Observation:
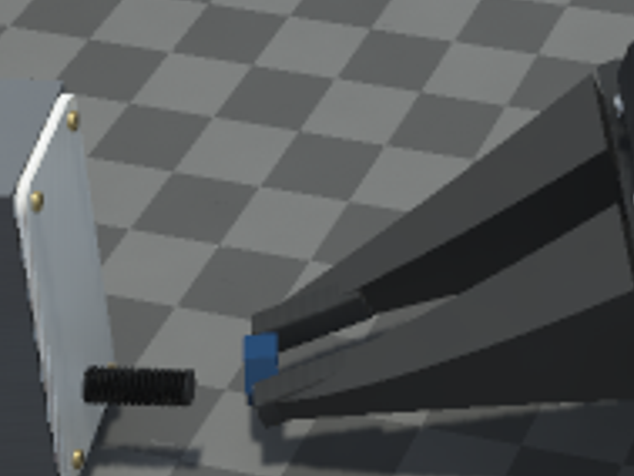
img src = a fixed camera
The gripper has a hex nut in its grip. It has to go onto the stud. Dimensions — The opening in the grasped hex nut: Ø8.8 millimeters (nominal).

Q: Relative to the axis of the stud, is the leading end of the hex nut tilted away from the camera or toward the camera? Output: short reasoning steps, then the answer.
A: If it were straight, the hex nut would be seen about 77° from end-on
It's seen about 89° from end-on
Its rear end leans 89 - 77 = 12° away from the camera, so its leading end points toward the camera
Answer: toward
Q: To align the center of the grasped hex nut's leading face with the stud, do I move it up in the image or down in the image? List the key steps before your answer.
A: Leading end at (245, 371), stud at (191, 388)
Gap along the axis ≈ 7.9 mm
Pushed straight on, it lands at (207, 369)
Its miss has a component of 18.7 px up in the image
Scale that way ≈ 4.92 px/mm
Offset = 18.7 / 4.92 = 3.8 mm
Answer: down
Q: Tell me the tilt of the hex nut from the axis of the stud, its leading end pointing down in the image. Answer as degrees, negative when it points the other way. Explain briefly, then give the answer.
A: Leading end at (245, 371)
10 mm back along its center line: (293, 366)
If it were straight, that would be at (292, 372)
The difference has a component of 5.9 px up in the image
At about 4.86 px/mm, that's 5.9 / 4.86 = 1.2 mm
Its rear end leans asin(1.2 / 10) = 7° that way, so its leading end points down in the image
Answer: +7
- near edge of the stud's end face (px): (186, 388)
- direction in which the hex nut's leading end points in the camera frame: [-0.98, 0.05, -0.17]
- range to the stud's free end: 65.1 cm
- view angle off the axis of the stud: 76 degrees
